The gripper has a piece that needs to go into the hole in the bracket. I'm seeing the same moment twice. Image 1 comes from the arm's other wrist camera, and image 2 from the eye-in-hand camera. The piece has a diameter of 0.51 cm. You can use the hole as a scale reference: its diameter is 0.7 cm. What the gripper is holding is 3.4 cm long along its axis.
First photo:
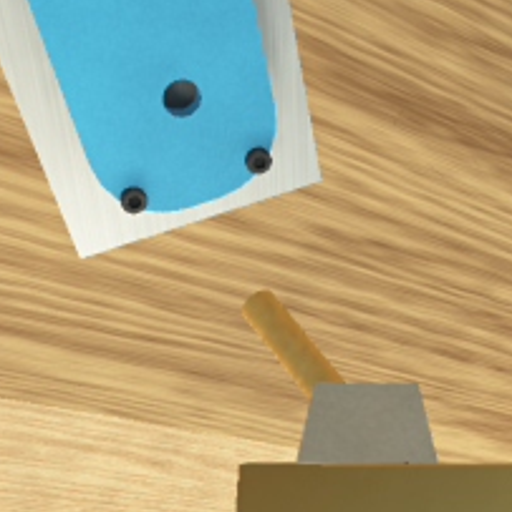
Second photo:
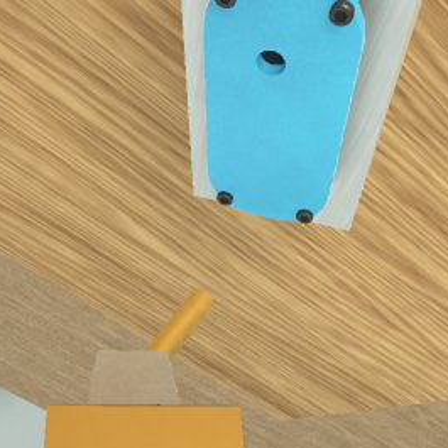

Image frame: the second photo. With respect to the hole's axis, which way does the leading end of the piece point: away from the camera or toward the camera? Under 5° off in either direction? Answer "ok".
away
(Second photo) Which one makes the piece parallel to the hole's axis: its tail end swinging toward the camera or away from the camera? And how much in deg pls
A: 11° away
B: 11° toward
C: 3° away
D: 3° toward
A
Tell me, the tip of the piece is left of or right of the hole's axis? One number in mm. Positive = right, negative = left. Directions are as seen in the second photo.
5
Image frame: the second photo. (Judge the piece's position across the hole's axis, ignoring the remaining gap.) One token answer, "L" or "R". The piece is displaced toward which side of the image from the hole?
R
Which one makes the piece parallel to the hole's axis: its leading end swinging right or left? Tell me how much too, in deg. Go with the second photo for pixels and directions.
left, 15°
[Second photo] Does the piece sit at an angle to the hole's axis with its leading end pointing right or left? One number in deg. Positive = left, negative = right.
-15
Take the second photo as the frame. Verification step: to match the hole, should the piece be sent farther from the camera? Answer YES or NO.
YES
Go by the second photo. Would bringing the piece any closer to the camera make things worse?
Yes
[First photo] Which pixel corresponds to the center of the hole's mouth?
(182,98)
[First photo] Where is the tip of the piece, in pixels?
(258,304)
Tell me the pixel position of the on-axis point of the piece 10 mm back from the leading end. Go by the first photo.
(297,353)
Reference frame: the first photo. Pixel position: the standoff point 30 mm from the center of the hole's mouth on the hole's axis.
(226,177)
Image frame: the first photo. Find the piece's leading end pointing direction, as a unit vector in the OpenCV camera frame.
[-0.56, -0.71, 0.43]
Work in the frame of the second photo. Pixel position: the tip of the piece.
(203,299)
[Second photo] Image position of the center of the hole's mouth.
(270,63)
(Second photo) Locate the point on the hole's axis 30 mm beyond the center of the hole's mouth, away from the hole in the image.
(231,164)
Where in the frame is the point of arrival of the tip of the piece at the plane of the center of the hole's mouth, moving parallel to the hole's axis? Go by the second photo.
(291,66)
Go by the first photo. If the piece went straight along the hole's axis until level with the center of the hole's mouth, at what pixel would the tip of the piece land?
(156,106)
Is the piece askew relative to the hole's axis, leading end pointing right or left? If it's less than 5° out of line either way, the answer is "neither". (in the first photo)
left
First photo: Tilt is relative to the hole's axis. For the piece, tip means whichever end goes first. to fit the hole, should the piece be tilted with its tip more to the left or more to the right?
right
